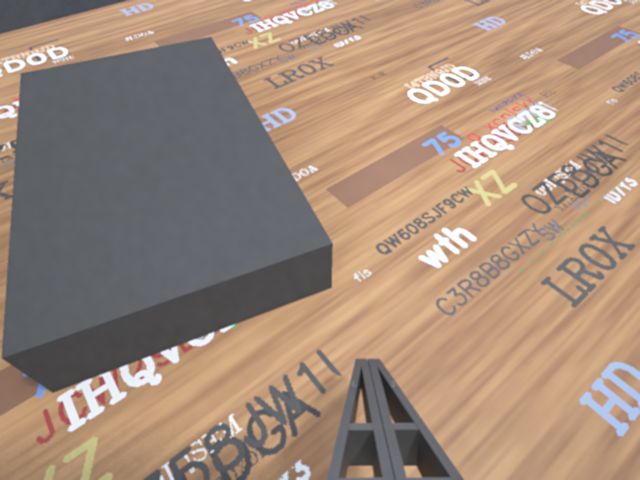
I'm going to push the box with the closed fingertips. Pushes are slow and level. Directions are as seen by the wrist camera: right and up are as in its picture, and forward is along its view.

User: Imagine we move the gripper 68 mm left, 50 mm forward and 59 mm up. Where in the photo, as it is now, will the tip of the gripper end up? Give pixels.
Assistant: (186, 183)

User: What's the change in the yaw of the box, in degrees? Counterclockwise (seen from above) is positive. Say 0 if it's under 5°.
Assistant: 0
